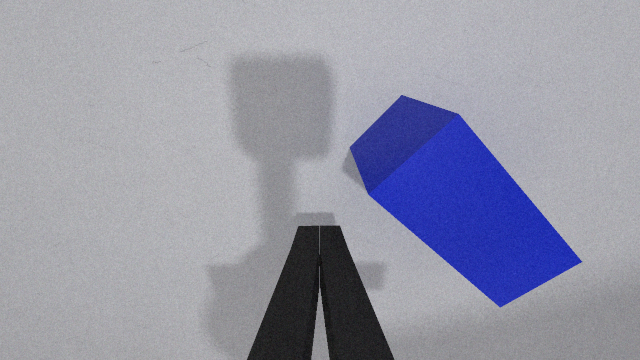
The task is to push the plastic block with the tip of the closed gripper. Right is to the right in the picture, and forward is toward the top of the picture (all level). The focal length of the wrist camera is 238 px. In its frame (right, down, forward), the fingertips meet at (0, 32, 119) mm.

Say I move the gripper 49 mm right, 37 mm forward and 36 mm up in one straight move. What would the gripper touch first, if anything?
The plastic block

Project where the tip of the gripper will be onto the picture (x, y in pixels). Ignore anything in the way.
(485, 228)

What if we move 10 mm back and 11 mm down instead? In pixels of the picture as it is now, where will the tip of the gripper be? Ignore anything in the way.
(319, 245)

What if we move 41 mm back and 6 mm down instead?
(319, 291)

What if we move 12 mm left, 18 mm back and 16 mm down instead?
(298, 250)

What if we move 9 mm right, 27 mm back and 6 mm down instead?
(334, 275)
